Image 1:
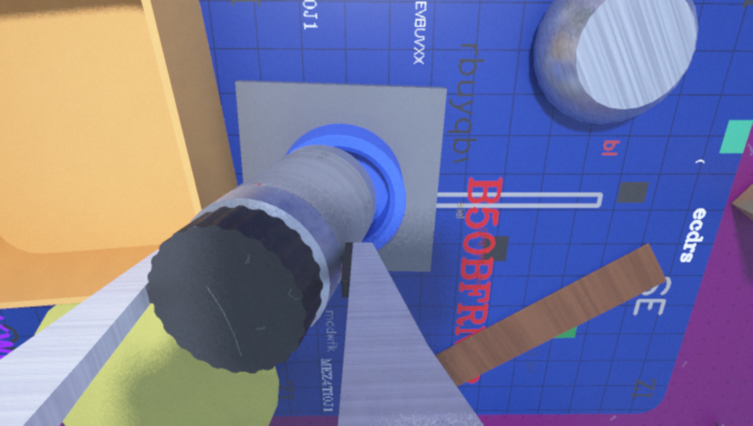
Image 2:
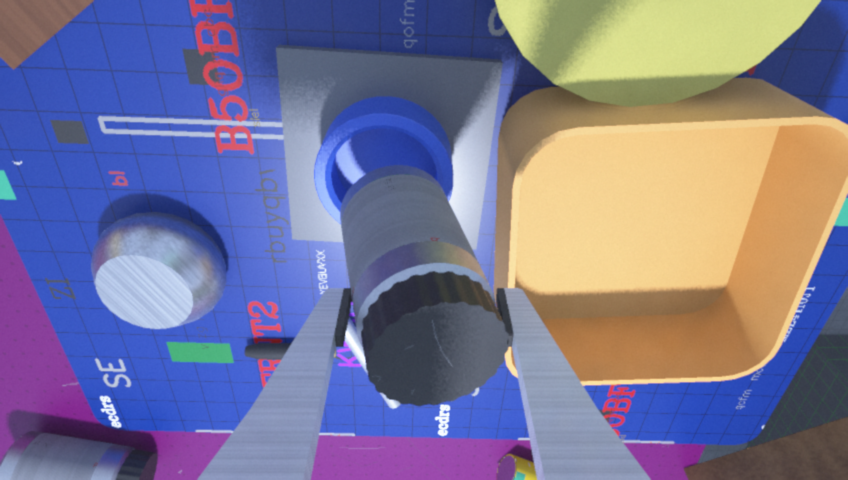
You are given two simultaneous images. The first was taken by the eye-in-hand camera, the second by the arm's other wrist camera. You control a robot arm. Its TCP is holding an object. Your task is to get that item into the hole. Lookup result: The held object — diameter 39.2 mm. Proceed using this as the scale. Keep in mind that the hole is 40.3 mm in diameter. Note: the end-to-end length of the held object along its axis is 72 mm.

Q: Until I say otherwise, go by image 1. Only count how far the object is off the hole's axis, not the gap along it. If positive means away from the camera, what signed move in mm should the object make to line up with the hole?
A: +5.3 mm

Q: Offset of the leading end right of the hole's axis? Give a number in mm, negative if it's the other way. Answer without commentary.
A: -5.5

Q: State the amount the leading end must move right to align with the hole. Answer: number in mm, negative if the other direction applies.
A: 5.5
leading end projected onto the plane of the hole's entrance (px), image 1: (326, 186)
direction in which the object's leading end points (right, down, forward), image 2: [-0.21, -0.56, 0.80]
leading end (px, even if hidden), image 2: (393, 211)
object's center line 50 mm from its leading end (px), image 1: (267, 258)
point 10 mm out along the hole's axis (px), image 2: (382, 194)
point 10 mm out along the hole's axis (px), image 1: (336, 211)
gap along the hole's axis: 11.1 mm
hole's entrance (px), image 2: (384, 181)
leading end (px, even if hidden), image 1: (324, 196)
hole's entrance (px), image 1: (338, 201)

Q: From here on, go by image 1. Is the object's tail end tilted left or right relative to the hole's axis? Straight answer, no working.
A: left

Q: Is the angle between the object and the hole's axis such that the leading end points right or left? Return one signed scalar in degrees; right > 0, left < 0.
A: 12
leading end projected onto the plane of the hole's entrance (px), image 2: (395, 196)
